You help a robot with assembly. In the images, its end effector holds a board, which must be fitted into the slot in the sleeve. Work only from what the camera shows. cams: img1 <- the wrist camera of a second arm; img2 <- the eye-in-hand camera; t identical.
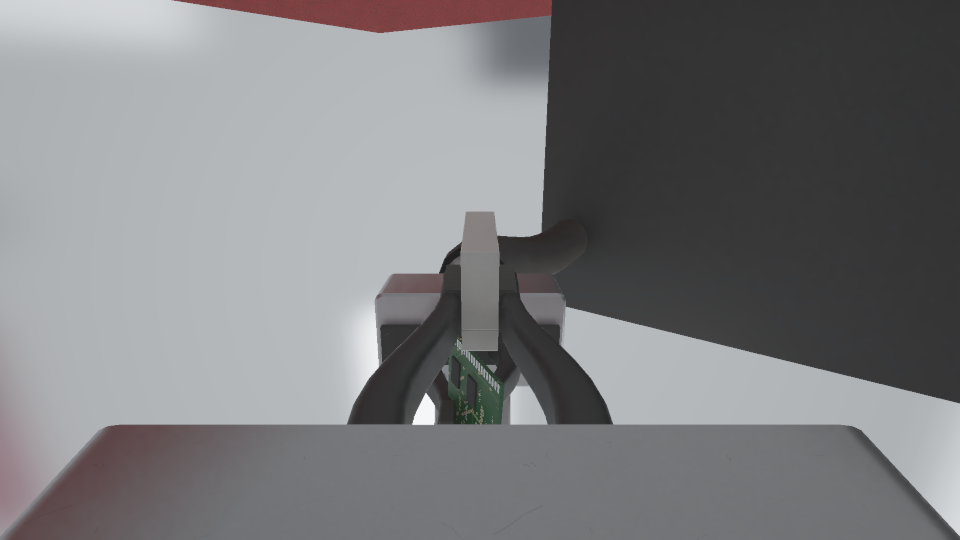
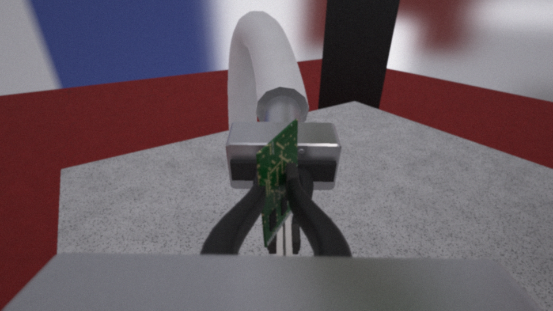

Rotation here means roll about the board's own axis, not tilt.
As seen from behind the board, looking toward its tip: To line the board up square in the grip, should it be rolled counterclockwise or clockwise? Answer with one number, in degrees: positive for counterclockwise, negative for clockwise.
29
